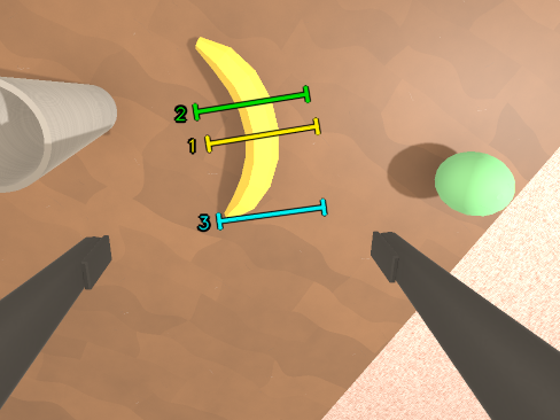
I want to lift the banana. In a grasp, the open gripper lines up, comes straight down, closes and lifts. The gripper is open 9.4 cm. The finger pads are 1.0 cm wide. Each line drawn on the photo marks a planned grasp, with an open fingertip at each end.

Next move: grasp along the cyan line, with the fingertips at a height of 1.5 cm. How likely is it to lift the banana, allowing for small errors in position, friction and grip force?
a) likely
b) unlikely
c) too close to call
b
